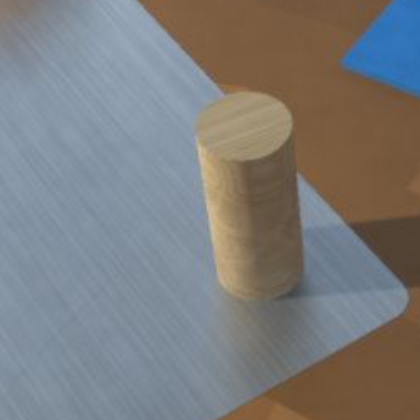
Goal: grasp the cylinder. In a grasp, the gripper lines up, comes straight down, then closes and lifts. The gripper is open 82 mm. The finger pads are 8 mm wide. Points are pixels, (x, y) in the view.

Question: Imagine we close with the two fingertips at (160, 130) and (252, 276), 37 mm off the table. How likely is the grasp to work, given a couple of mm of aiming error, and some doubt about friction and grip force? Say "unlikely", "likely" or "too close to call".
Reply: too close to call
